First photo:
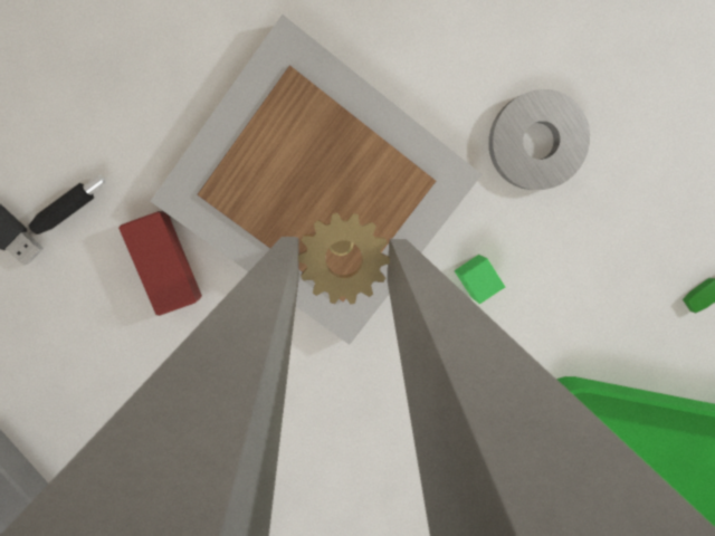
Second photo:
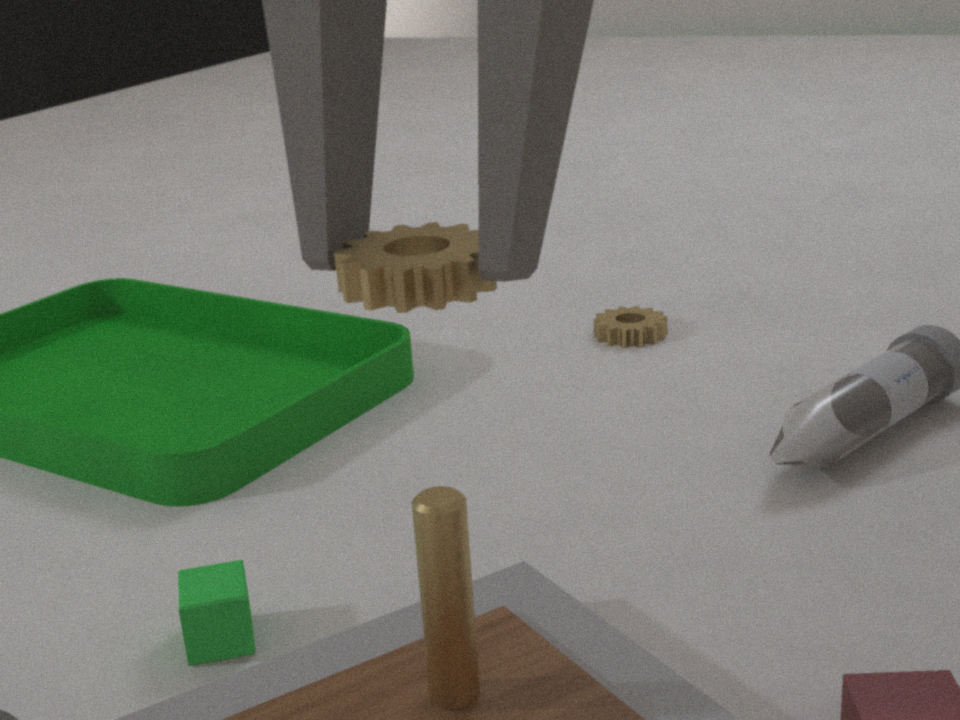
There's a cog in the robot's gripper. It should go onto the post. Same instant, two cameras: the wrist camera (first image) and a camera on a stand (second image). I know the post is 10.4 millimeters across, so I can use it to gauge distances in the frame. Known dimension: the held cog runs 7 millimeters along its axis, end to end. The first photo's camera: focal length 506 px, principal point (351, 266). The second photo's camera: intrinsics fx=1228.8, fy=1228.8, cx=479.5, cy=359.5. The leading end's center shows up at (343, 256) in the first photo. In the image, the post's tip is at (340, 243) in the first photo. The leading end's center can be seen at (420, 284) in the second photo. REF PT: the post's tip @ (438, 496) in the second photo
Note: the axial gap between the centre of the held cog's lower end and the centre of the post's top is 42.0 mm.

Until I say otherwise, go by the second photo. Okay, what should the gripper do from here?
It's lined up and straight, so slide it straight on.
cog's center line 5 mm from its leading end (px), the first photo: (343, 258)
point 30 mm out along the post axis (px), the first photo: (342, 252)
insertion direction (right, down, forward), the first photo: [-0.04, -0.15, 0.99]
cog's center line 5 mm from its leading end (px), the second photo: (417, 257)
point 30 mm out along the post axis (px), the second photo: (426, 348)
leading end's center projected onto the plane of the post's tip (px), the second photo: (437, 496)
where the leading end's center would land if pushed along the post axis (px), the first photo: (341, 243)
